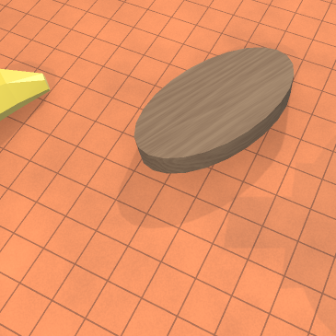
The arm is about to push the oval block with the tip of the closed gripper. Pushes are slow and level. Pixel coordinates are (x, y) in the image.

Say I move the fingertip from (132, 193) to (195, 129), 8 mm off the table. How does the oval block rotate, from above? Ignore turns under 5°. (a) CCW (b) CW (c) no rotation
c
